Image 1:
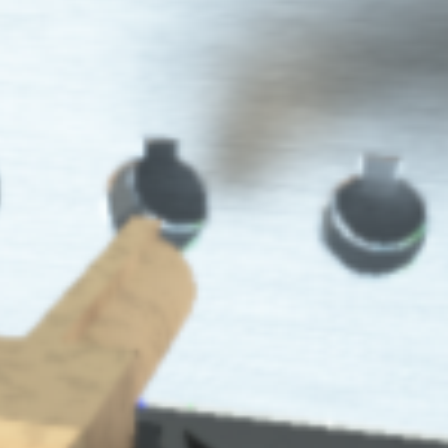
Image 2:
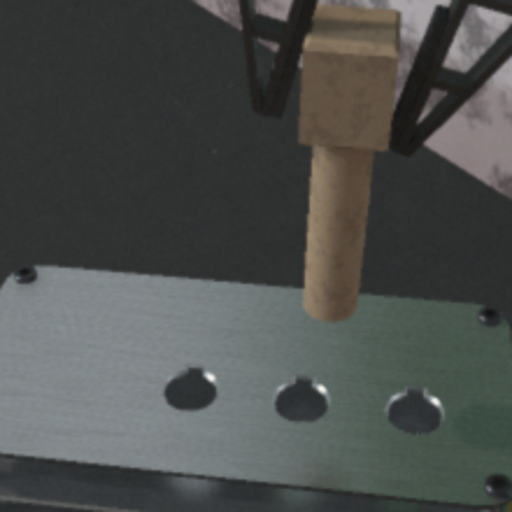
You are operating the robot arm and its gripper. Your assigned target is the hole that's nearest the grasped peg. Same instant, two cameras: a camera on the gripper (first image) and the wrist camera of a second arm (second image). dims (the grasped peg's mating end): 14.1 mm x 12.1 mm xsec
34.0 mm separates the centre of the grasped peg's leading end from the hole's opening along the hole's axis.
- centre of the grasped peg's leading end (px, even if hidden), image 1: [143, 286]
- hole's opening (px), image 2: [301, 401]
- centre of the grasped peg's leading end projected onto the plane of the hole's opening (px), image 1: [195, 219]
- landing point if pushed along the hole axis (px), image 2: [322, 406]
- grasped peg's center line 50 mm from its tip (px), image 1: [29, 441]
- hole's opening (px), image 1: [155, 206]
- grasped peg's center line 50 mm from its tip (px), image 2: [346, 115]
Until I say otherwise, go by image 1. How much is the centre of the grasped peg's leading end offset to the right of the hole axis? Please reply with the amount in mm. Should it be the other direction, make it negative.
5.3
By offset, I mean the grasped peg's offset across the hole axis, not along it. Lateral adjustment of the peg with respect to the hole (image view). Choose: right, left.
Left
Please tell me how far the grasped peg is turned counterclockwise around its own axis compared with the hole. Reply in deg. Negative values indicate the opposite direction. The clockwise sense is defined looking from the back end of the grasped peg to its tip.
0
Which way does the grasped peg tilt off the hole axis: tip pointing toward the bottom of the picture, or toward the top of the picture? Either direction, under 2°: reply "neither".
neither
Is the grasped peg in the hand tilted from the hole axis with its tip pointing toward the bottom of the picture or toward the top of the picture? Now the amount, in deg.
0°
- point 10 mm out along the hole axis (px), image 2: [303, 373]
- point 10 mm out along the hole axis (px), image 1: [140, 223]
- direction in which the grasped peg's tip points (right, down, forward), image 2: [0.00, 0.73, 0.69]
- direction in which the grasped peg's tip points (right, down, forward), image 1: [0.22, -0.27, 0.94]
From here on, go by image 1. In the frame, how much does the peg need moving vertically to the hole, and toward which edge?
1.4 mm, toward the top edge
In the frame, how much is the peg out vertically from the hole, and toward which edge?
1.4 mm, toward the bottom edge
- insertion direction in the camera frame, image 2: [0.01, 0.73, 0.69]
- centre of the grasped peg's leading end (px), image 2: [330, 306]
